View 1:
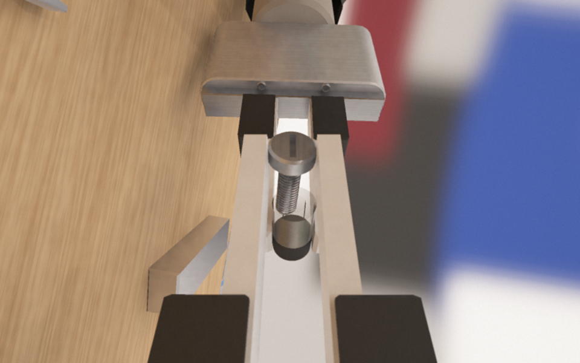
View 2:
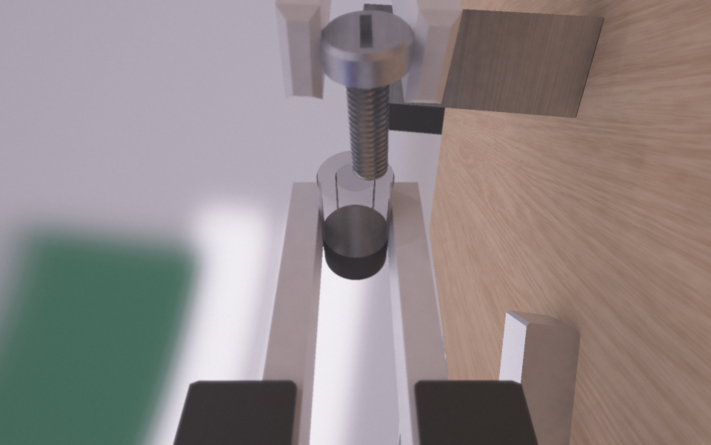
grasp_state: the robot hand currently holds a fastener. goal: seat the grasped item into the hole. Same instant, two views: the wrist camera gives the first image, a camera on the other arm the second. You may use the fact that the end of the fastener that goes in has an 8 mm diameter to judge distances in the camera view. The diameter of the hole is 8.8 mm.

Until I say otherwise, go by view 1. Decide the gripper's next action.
Tilt the fastener's tail end 3° left, pivoting on its leading end. Move the fastener 3.1 mm right and 2.3 mm away from the camera. Then guide it straight in.

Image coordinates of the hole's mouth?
(294,203)

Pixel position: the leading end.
(285,207)

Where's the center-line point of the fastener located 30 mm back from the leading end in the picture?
(292,146)

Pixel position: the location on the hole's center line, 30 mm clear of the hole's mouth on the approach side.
(298,143)

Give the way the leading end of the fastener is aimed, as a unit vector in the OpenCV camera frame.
[-0.08, 0.67, 0.74]

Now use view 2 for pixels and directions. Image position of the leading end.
(370,168)

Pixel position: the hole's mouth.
(355,176)

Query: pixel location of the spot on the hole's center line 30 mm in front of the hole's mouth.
(355,41)

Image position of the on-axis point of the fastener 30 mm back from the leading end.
(366,34)

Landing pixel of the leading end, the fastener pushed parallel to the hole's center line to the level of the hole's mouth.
(370,169)

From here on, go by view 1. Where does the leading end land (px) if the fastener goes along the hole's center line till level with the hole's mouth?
(285,207)

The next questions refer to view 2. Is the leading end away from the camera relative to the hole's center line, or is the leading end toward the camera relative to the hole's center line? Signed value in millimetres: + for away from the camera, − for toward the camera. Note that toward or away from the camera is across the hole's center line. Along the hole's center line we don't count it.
2.3
